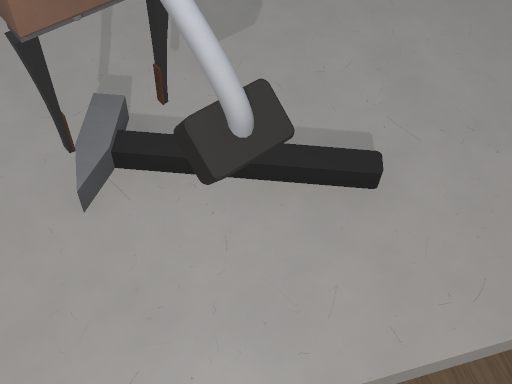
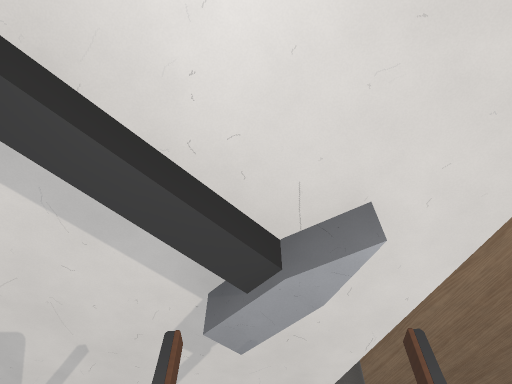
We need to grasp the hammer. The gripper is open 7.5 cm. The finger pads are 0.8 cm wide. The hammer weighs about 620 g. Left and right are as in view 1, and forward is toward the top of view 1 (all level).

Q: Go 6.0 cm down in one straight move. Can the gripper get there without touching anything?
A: No.
